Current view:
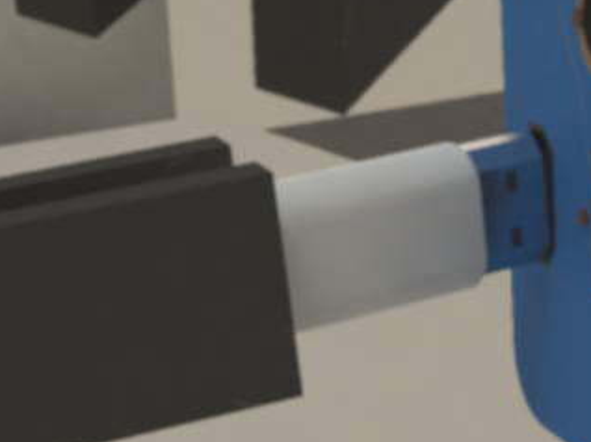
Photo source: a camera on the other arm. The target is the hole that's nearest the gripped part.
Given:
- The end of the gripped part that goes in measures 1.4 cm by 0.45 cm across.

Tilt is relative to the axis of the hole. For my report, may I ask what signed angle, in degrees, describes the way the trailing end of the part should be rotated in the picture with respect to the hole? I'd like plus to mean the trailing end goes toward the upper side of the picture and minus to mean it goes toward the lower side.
+5°

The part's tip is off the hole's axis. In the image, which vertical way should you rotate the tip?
Down

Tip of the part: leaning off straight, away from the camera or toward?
Away

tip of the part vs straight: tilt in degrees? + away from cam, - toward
+6°
